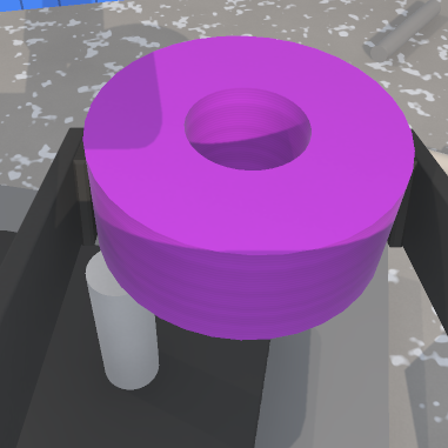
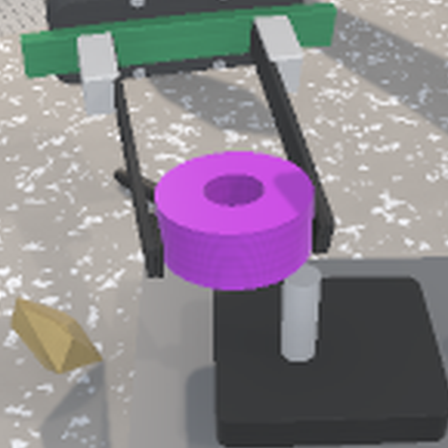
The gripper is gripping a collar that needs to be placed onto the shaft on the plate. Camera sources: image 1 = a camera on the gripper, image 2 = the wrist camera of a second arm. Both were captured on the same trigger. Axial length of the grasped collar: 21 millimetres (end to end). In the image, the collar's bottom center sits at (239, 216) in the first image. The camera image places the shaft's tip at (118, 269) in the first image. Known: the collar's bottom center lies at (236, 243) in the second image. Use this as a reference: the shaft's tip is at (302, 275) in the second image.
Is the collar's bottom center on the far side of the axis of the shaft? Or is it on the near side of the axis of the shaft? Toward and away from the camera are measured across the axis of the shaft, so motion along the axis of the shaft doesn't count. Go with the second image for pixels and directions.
Near side
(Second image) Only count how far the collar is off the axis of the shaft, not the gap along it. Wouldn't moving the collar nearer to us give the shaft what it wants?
No
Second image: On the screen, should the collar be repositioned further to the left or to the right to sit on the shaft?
It should be repositioned further to the right.
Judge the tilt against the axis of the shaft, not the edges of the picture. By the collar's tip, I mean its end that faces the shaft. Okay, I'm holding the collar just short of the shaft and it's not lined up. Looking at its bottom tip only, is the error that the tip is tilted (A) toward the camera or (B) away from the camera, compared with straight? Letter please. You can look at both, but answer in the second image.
A
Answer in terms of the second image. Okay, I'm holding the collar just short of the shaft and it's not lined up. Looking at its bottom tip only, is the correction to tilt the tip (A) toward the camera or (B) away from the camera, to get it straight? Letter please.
B
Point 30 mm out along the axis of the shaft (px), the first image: (101, 155)
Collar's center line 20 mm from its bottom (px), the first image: (247, 131)
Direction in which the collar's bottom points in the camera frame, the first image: [-0.02, 0.68, 0.73]
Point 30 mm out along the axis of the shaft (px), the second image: (306, 203)
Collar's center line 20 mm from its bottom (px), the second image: (233, 192)
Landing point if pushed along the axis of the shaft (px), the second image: (236, 282)
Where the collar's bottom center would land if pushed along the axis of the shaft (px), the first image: (235, 275)
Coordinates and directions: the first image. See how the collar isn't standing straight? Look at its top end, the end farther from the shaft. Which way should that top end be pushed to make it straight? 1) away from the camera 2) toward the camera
1
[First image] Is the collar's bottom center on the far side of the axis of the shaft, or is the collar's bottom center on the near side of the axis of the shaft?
Near side
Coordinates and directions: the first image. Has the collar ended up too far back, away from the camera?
No
